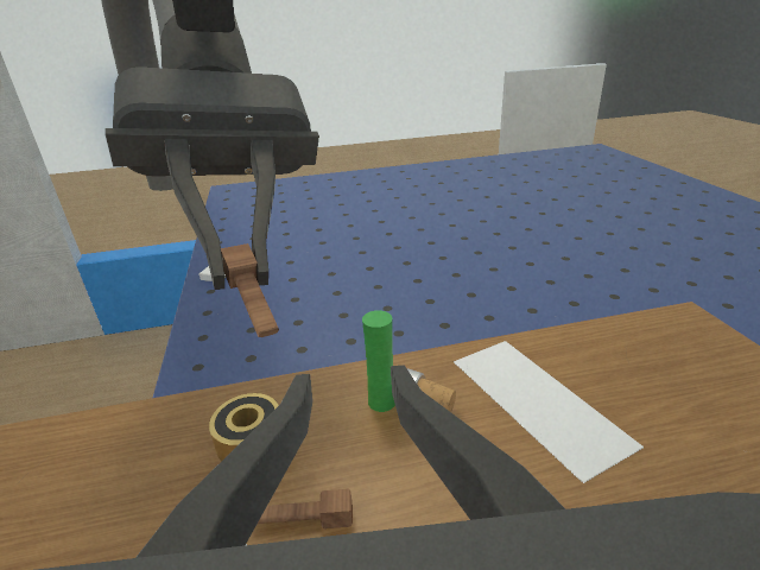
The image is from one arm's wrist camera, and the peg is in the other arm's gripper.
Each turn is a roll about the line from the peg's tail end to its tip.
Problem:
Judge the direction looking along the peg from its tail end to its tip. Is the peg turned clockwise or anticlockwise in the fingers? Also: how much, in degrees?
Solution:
clockwise, 1°
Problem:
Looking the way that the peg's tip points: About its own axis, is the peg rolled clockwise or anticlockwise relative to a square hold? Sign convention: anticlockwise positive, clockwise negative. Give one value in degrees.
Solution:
-1
